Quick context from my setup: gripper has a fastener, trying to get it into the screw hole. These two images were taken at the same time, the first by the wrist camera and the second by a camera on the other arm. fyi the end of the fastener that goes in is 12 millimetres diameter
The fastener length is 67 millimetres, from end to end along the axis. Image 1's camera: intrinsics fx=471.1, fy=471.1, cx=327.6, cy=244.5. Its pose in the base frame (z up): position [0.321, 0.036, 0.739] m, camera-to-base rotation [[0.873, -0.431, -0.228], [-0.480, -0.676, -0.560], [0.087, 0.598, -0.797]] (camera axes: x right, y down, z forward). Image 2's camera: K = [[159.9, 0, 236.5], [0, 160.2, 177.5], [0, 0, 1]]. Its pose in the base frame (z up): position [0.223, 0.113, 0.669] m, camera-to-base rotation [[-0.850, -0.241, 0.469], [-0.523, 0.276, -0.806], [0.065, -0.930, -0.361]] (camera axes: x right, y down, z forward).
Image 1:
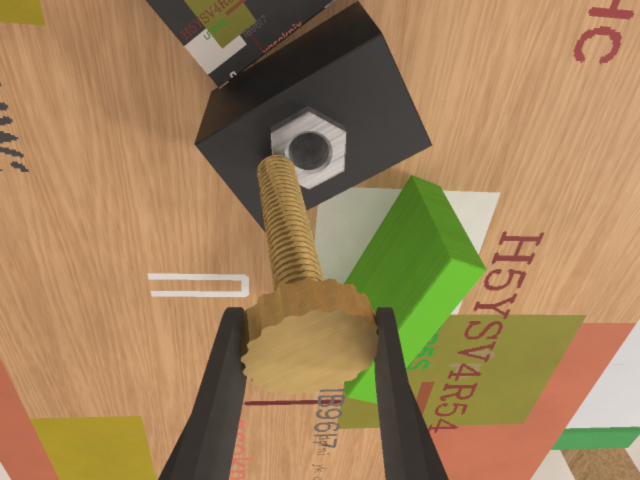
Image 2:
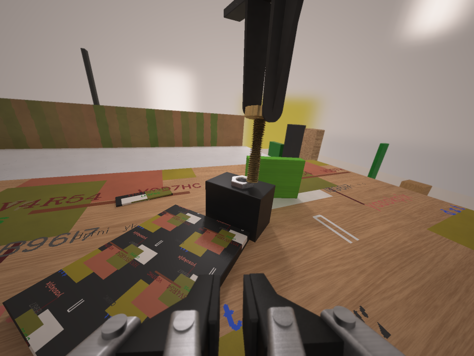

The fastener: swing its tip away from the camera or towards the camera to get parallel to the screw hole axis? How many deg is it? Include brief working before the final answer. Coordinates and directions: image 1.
If it were straight, the fastener would be seen about 28° from end-on
It's seen about 34° from end-on
Its back end leans 34 - 28 = 6° away from the camera, so its tip points towards the camera
Final answer: 6° away
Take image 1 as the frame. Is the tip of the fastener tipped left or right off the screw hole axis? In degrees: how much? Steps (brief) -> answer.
Tip at (276, 170)
50 mm back along its center line: (300, 292)
If it were straight, that would be at (275, 278)
The difference has a component of 23.5 px right
At about 4.49 px/mm, that's 23.5 / 4.49 = 5.2 mm
Its back end leans asin(5.2 / 50) = 6° that way, so its tip points left
Final answer: 6° left
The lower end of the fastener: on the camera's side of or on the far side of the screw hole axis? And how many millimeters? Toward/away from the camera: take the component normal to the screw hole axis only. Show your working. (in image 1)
Image 1: tip at (276, 170), screw hole at (309, 153)
Image 2: tip at (252, 181), screw hole at (242, 179)
Let g be the gap along the axis, d the offset away from image 1's camera, and s the offset to the right in image 1
s ≈ -10.3 mm
In image 1 it looks 3.9 mm out along the axis: 0.44 g + 0.9 d + 0.07 s = 3.9
In image 2 it looks -1.3 mm out along the axis: 0.93 g + 0.2 d + 0.3 s = -1.3
Solving: g = 0.9 mm, d = 4.7 mm
Final answer: 4.7 mm to the far side
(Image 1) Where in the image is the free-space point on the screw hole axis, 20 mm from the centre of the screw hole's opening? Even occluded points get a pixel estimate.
(313, 186)
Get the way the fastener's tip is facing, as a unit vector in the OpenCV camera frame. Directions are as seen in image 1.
[-0.19, -0.67, 0.72]
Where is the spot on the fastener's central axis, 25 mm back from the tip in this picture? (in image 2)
(255, 156)
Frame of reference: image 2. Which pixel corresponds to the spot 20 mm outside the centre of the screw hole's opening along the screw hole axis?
(244, 160)
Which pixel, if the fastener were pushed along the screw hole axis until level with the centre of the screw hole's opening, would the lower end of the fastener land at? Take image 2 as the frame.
(252, 182)
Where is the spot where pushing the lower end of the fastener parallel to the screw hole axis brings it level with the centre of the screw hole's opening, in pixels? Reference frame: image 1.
(276, 169)
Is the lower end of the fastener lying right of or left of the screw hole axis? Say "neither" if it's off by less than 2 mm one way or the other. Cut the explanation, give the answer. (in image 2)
right
